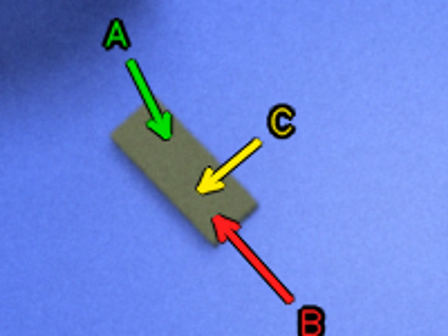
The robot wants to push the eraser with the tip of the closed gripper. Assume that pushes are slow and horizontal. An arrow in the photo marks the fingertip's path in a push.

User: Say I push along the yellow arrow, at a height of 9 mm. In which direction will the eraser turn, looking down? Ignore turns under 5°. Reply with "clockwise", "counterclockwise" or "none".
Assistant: clockwise
